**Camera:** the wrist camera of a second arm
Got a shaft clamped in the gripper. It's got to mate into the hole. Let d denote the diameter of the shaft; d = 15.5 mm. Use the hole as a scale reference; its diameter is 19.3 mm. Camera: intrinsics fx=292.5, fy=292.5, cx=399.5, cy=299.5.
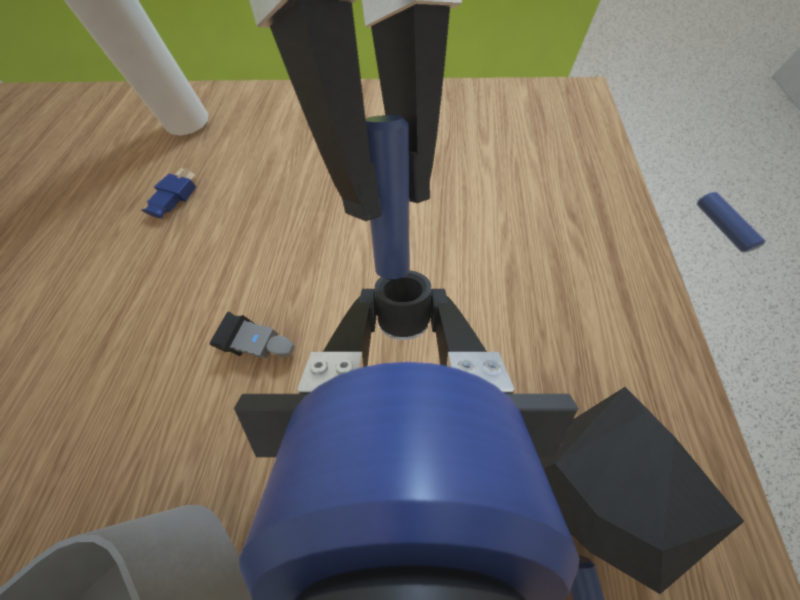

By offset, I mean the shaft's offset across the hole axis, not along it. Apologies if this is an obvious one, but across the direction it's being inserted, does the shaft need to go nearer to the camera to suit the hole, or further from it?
further

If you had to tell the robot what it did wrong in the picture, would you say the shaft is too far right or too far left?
I'd say it's too far left.
